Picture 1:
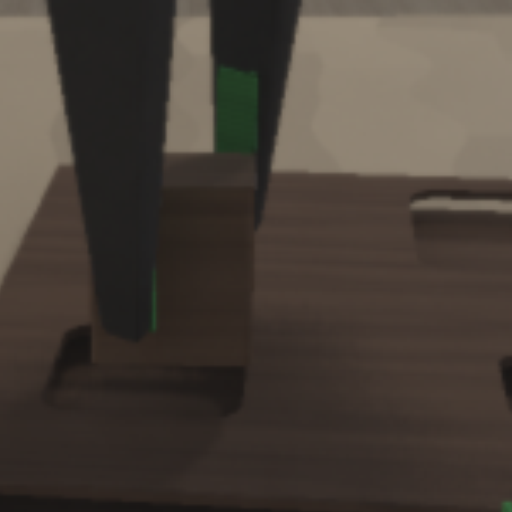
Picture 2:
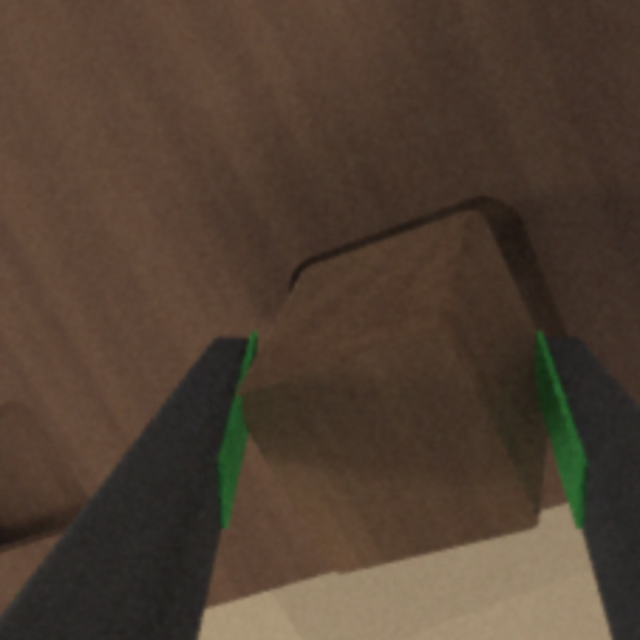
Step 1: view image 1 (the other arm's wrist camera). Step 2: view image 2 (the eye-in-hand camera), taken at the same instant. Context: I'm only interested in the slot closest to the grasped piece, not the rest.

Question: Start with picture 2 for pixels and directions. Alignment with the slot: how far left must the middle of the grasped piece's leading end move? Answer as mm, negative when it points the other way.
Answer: -1
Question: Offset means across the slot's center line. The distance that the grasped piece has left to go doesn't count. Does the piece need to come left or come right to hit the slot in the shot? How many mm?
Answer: Right, 1 mm
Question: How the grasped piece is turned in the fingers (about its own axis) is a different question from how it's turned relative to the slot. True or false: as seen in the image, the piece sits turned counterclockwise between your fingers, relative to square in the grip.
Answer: True
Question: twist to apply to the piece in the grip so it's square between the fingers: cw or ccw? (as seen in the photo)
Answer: cw
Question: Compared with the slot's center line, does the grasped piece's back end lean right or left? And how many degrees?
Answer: left, 6°
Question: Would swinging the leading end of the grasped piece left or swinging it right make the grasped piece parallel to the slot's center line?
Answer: left
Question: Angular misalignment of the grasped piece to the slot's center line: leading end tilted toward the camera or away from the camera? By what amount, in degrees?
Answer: toward, 4°
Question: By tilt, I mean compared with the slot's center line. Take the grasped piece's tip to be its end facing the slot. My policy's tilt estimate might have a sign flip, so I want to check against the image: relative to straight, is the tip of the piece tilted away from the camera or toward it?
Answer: The tip is tilted toward the camera.
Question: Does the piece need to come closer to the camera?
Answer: No.
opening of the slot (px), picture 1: (148, 368)
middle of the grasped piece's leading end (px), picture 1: (175, 340)
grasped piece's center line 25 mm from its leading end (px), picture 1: (175, 193)
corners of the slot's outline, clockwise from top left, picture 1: (67, 323), (250, 331), (240, 419), (36, 409)
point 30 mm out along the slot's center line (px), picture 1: (148, 201)
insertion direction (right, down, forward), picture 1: [0.01, 0.89, 0.45]
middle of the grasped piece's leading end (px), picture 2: (427, 323)
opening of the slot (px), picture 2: (436, 333)
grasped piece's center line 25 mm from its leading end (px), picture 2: (392, 438)
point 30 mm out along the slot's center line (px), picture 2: (424, 459)
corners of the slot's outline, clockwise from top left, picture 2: (276, 269), (507, 184), (593, 396), (373, 465)
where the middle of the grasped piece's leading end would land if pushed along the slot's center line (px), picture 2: (429, 303)
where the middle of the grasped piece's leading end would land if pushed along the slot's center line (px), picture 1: (174, 371)
